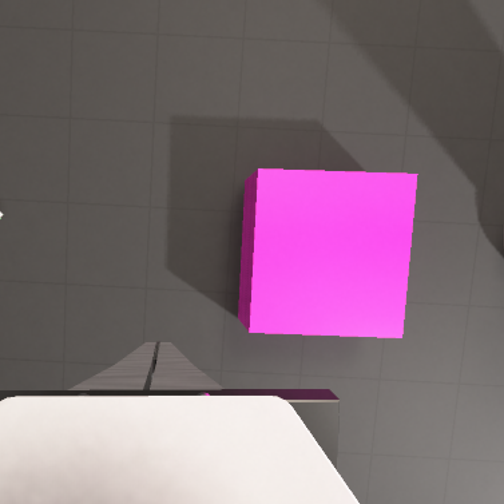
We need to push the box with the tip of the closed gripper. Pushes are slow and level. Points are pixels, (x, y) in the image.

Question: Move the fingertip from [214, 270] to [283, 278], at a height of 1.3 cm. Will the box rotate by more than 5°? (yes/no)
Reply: yes
